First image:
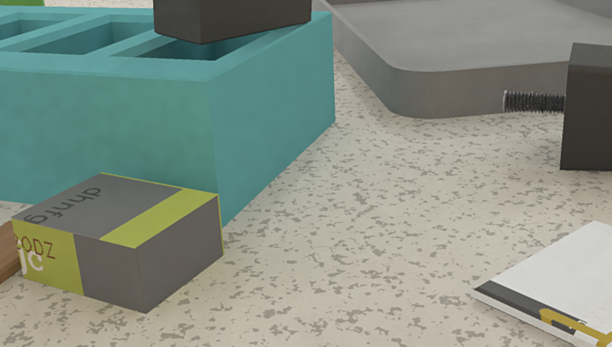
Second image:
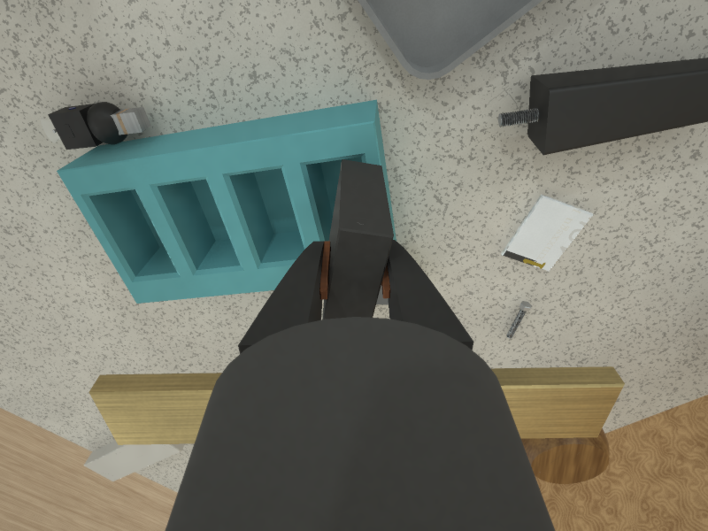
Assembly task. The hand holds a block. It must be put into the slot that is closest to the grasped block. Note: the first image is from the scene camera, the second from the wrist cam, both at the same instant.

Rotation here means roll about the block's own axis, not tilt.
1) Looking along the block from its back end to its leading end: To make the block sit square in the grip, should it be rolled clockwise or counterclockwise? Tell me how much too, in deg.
counterclockwise, 11°

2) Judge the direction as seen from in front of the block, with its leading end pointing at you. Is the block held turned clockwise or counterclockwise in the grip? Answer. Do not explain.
counterclockwise
